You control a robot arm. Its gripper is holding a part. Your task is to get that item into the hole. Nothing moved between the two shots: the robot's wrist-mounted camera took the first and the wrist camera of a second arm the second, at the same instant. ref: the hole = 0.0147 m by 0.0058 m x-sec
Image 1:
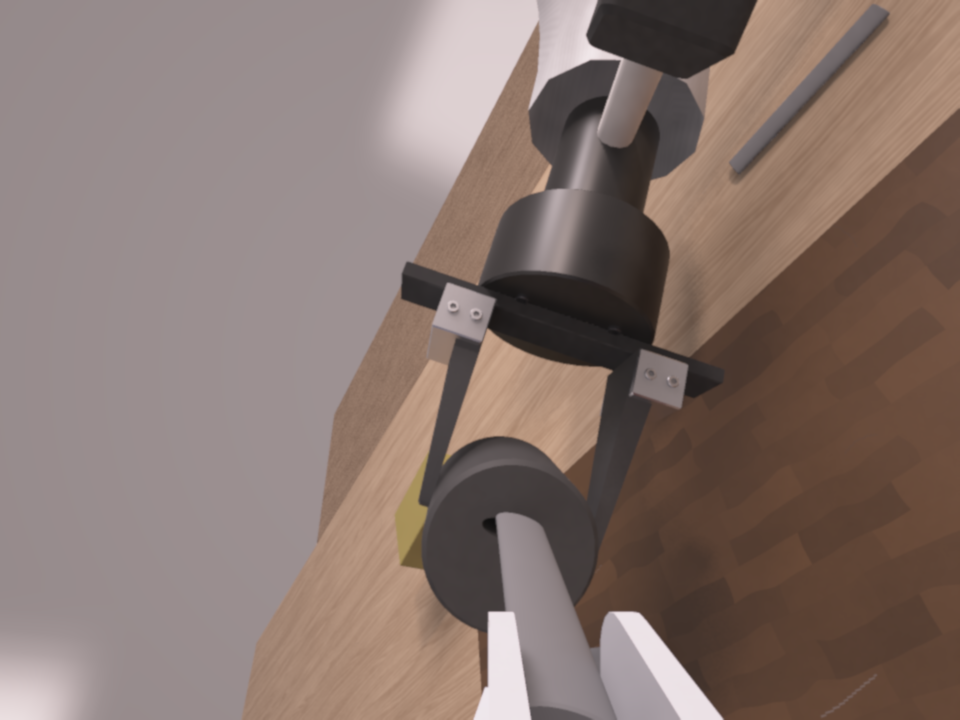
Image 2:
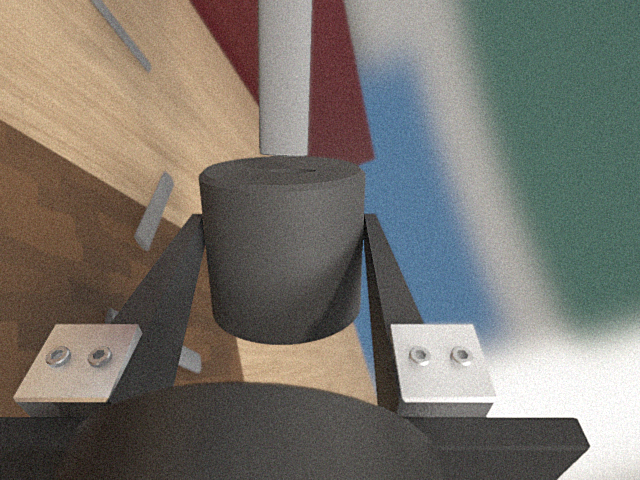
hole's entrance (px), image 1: (506, 530)
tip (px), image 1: (519, 523)
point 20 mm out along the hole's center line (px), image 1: (513, 555)
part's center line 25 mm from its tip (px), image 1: (527, 554)
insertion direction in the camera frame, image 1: [-0.04, -0.01, 1.00]
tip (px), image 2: (283, 155)
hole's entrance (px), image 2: (291, 170)
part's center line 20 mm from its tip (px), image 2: (284, 80)
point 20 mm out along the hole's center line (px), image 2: (290, 100)
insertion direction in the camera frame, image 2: [0.00, 0.94, 0.35]
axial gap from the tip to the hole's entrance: 5 mm
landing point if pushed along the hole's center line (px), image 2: (283, 173)
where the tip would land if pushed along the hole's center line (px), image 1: (517, 518)

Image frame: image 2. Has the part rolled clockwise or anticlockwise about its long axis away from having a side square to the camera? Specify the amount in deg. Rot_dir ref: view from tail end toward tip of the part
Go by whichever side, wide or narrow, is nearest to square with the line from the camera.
4.1 deg clockwise

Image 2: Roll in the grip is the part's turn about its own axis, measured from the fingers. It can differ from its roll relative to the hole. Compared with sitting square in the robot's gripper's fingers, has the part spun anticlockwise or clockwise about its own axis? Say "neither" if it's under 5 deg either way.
clockwise

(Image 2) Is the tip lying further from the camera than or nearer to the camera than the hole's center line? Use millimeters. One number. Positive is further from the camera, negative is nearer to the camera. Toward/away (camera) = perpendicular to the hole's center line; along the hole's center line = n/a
-4

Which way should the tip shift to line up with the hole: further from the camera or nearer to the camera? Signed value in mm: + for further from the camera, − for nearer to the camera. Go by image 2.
4

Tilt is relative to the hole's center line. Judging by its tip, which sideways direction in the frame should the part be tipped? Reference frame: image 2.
Right

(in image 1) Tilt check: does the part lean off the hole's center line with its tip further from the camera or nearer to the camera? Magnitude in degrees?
1.4 deg further

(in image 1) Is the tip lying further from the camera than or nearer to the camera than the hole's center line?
nearer
